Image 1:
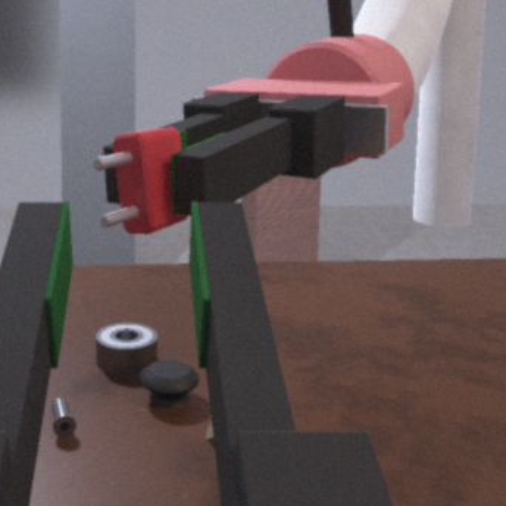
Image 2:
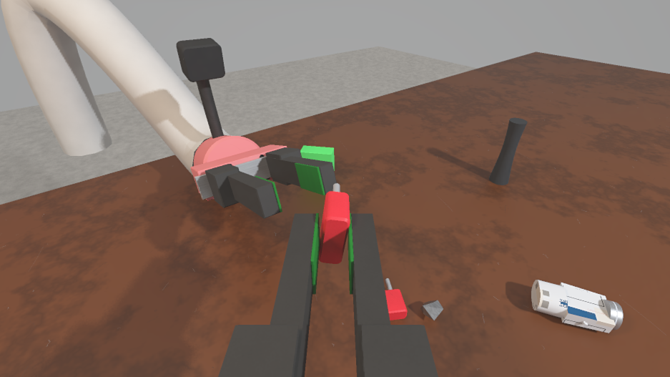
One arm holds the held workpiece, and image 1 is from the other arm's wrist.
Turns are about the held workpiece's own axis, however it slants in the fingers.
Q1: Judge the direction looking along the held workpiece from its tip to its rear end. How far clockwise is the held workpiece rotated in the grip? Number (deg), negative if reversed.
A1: -8

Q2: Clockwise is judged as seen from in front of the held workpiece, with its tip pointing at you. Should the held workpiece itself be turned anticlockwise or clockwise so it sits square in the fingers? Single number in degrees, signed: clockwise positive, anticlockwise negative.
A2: 8

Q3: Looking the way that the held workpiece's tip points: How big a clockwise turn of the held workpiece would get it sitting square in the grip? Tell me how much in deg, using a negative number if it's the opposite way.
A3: -8
